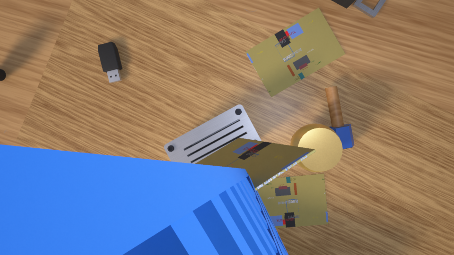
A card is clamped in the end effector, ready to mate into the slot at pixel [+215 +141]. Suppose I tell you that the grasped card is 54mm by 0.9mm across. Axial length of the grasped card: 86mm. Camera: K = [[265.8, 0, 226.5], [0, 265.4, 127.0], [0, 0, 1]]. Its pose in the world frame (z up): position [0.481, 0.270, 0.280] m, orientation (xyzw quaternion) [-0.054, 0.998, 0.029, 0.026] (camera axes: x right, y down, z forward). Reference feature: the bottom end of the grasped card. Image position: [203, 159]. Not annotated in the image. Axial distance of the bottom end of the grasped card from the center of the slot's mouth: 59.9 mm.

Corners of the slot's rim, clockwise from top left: [188, 154], [241, 125], [242, 127], [188, 156]
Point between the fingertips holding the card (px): [245, 184]
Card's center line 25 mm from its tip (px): [211, 165]
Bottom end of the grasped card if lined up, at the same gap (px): [205, 151]
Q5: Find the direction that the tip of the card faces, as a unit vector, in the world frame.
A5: [0.31, 0.08, -0.95]
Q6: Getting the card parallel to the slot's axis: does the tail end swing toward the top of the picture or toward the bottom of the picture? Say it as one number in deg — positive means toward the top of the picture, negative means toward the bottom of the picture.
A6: -3
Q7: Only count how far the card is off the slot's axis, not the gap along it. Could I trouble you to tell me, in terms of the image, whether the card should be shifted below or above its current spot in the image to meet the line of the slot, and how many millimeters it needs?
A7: Above, 5 mm
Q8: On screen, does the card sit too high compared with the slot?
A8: No
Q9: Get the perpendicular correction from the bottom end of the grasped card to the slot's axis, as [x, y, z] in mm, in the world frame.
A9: [-0.8, -5.2, 0.0]
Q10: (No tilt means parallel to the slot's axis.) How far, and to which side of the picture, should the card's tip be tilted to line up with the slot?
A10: 18° to the right
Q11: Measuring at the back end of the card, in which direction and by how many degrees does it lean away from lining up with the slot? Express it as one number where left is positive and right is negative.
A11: -18°
